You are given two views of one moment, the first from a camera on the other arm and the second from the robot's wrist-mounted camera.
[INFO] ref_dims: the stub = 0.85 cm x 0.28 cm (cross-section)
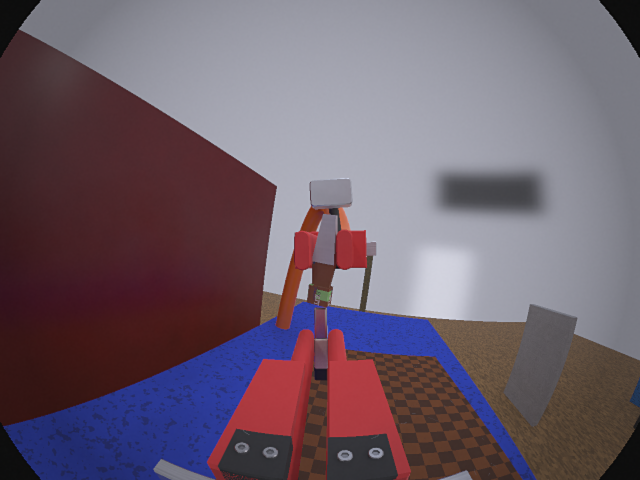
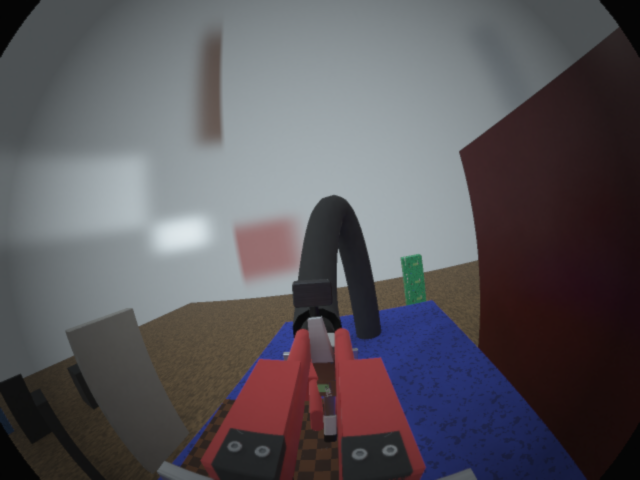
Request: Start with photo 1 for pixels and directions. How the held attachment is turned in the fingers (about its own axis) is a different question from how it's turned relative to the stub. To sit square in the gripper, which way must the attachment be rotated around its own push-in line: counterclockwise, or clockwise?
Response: It must be rotated counterclockwise, by 14 degrees.
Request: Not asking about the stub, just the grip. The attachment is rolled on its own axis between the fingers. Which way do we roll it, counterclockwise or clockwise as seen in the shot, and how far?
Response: Counterclockwise, 14°
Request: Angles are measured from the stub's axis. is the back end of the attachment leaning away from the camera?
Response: no
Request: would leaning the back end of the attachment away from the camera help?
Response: yes
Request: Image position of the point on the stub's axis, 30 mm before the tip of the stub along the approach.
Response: [319, 261]
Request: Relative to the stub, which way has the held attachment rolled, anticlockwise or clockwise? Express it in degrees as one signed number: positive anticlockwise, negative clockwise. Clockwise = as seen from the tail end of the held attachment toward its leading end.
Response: -20
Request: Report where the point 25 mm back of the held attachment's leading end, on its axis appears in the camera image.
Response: [323, 266]
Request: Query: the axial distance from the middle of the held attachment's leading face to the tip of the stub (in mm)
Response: 2.5
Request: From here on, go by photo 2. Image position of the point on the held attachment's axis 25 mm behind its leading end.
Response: [324, 363]
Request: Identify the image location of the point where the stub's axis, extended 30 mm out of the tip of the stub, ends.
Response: [328, 360]
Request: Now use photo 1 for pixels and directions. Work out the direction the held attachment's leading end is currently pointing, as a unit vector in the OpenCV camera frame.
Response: [-0.13, 0.99, 0.07]
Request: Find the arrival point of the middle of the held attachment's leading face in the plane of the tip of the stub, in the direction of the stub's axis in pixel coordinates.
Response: [318, 307]
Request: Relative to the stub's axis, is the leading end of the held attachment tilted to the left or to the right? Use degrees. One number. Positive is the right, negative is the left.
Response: -8
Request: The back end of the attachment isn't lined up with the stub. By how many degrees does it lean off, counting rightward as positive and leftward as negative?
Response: +8°
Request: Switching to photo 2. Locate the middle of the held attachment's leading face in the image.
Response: [331, 393]
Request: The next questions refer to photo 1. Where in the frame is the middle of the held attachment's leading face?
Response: [318, 303]
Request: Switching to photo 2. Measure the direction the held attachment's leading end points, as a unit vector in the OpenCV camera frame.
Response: [0.19, 0.98, -0.08]
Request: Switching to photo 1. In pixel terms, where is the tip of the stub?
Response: [320, 307]
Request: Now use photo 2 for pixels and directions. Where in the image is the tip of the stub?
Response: [329, 394]
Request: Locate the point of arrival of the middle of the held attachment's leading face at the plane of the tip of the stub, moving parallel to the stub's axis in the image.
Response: [331, 395]
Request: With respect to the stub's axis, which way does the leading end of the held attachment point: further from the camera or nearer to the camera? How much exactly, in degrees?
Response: 5 degrees nearer
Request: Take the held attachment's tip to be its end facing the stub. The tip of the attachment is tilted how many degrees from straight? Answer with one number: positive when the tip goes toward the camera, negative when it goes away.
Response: +5°
